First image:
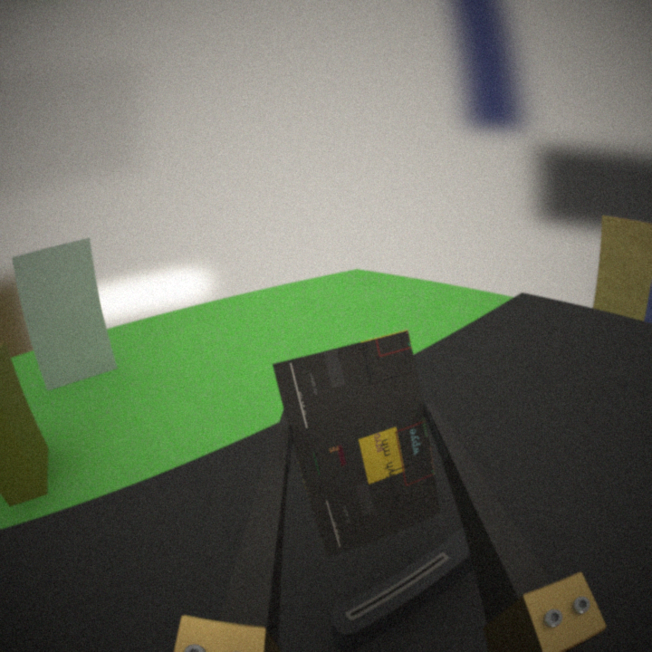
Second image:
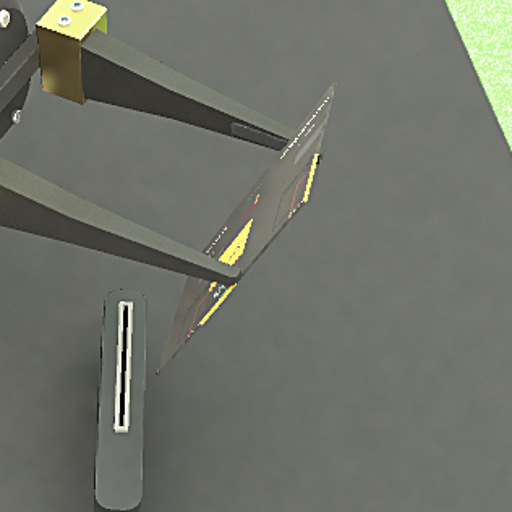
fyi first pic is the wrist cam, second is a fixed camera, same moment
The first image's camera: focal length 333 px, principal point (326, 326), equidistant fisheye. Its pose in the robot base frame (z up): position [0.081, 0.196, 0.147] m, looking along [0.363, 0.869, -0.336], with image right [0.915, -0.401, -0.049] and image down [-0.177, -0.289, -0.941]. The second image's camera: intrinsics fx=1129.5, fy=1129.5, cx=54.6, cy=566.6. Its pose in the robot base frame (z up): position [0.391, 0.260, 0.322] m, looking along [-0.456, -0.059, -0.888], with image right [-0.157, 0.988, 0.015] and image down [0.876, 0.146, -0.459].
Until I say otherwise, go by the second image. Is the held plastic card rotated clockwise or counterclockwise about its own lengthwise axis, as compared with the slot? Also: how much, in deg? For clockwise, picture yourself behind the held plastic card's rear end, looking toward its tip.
clockwise, 14 degrees

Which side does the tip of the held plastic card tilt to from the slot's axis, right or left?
left

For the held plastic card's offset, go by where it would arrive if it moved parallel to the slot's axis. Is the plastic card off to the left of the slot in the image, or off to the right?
It's off to the right.

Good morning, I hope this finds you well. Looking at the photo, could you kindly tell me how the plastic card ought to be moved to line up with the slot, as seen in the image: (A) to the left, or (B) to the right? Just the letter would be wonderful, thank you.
A

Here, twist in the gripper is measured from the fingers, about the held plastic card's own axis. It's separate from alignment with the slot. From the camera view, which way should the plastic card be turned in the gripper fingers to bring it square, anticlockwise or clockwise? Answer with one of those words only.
clockwise

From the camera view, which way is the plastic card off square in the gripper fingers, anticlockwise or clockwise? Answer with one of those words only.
anticlockwise
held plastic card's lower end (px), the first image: (386, 536)
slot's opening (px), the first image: (401, 585)
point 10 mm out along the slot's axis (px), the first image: (403, 577)
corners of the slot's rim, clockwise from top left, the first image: (351, 613), (441, 556), (444, 558), (353, 615)
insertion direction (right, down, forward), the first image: [0.05, 0.94, 0.34]
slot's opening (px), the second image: (123, 363)
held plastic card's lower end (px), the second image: (174, 319)
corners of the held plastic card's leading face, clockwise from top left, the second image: (189, 268), (192, 269), (158, 373), (156, 372)
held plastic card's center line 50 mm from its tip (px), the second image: (252, 223)
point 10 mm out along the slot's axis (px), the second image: (125, 346)
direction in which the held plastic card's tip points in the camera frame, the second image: [-0.39, 0.40, 0.83]
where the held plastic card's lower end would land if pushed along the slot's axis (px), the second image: (167, 367)
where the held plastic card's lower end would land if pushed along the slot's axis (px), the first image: (382, 564)
